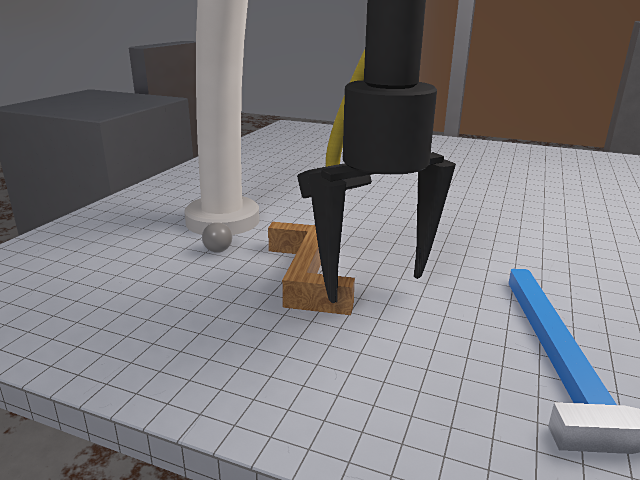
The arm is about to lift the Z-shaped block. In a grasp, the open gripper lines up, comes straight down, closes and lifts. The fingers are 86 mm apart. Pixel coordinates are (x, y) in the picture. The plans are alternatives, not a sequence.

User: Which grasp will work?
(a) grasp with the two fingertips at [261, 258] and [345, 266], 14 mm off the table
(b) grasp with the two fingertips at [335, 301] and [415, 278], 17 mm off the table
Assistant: (a)

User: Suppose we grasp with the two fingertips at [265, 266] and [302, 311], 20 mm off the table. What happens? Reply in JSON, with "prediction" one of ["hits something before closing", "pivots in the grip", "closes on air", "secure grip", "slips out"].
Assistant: {"prediction": "slips out"}

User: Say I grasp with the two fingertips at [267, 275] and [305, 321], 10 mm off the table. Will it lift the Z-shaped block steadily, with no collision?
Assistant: No

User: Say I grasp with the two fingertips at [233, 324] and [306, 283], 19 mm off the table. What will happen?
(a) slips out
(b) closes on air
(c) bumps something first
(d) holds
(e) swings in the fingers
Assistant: c

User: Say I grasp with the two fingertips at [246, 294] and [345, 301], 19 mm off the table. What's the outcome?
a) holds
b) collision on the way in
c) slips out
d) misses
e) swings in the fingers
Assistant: d

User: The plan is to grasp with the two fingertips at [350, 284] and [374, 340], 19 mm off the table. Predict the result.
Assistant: A finger catches its edge, and pushes it aside.
